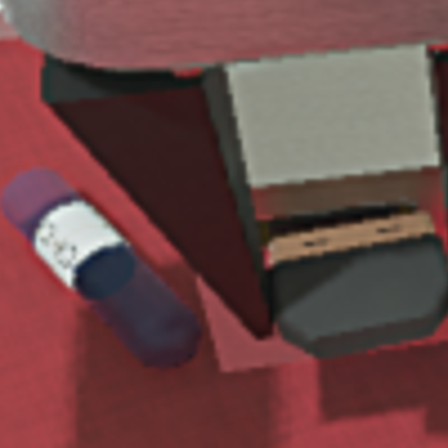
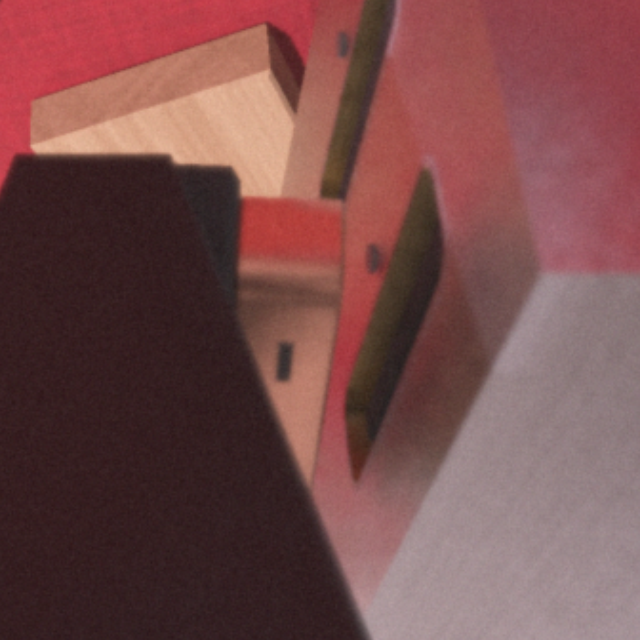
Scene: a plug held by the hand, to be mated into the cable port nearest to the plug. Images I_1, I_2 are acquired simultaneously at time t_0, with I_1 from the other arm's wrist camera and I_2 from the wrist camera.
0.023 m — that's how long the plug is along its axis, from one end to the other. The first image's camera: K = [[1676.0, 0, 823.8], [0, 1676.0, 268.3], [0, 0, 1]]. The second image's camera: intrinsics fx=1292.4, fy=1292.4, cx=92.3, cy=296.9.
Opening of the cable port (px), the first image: [334, 225]
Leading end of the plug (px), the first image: [351, 236]
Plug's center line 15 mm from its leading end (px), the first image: [365, 300]
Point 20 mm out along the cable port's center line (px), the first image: [342, 303]
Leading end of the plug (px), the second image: [326, 366]
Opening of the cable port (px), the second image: [386, 342]
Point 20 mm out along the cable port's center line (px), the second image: [75, 342]
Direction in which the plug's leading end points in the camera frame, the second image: [0.99, 0.06, -0.13]
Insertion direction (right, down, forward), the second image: [1.00, 0.00, 0.00]
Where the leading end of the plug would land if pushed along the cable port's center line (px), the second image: [378, 366]
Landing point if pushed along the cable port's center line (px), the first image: [350, 223]
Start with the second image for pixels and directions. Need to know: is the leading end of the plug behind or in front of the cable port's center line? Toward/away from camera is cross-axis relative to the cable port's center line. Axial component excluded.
Behind
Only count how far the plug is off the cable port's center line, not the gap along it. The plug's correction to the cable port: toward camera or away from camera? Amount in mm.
Toward camera, 2 mm.
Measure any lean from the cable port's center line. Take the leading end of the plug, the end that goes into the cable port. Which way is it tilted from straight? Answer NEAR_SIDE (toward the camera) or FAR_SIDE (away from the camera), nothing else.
NEAR_SIDE
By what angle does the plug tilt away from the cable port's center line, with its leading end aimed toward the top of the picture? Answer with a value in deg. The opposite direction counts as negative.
-4
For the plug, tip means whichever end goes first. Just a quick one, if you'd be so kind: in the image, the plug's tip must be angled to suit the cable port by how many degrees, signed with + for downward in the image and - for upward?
-4°
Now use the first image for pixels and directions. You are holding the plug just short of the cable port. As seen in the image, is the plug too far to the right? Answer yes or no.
Yes
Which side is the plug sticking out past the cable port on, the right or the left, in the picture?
right
